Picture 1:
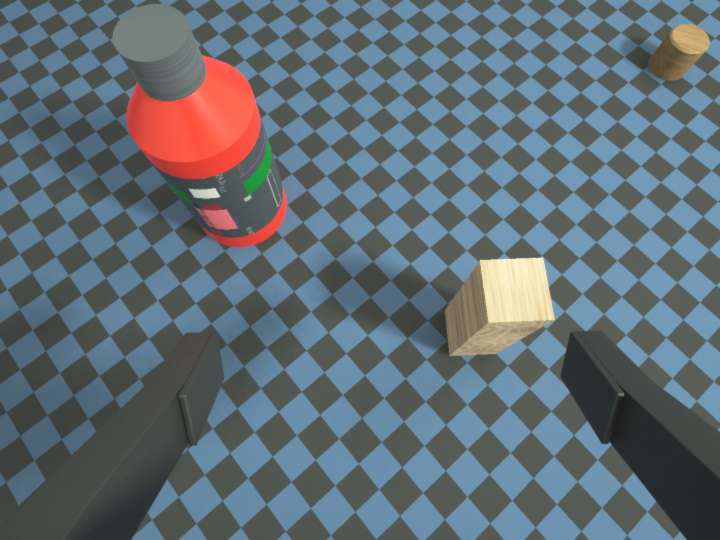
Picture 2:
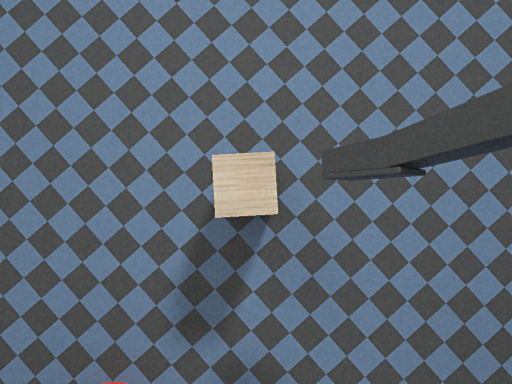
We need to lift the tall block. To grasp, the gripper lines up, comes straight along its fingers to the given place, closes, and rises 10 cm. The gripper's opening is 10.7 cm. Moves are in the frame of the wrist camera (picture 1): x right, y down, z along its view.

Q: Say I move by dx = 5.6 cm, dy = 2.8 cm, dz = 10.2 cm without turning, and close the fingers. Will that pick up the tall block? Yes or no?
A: No
